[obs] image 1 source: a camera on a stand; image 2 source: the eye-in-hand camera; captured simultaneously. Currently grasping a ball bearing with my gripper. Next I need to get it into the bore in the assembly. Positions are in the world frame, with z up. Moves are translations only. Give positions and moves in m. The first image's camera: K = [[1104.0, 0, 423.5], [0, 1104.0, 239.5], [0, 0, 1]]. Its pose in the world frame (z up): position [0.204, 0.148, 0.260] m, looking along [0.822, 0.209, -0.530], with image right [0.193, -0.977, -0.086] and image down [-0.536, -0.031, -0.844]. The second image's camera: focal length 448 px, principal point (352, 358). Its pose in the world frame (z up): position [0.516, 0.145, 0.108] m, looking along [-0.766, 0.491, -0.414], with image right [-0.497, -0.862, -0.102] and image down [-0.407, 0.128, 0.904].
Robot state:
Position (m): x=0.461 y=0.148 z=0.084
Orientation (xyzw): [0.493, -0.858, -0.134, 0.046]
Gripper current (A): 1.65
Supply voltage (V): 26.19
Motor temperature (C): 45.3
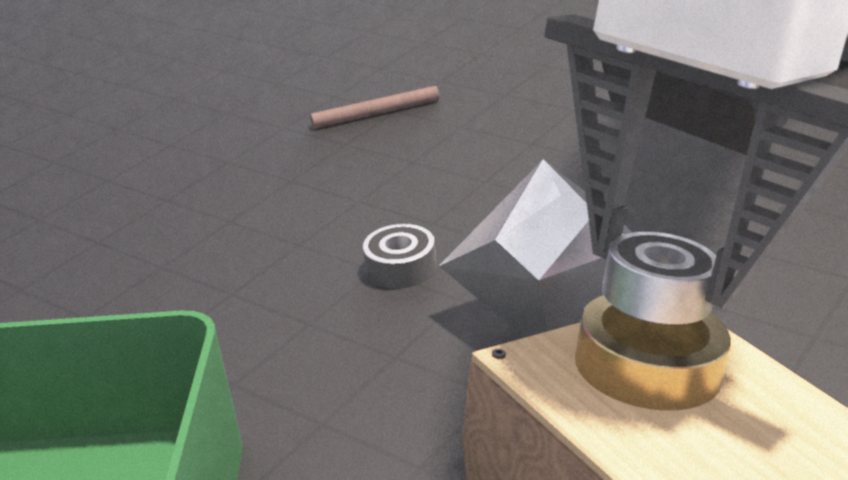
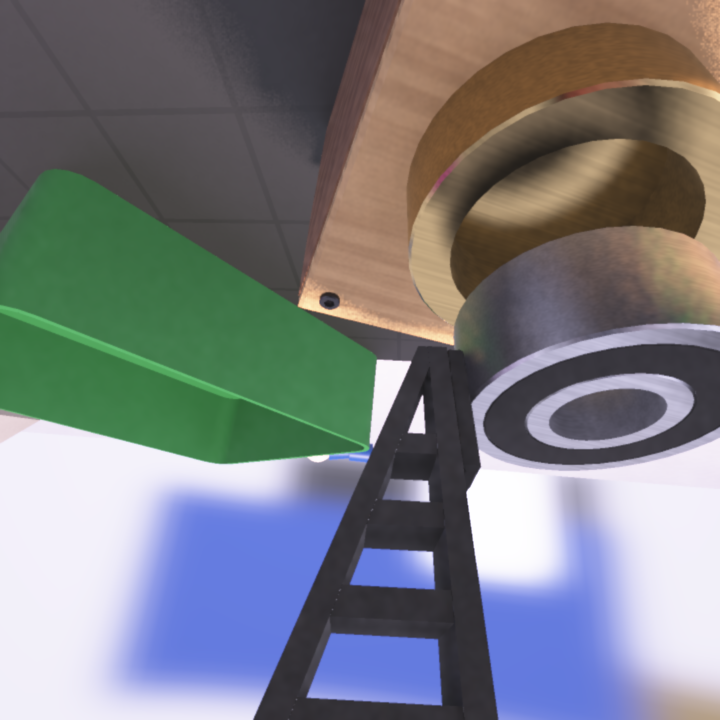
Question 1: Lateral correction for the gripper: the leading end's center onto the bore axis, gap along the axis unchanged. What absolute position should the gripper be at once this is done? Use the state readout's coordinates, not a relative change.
x=0.463 y=0.147 z=0.084
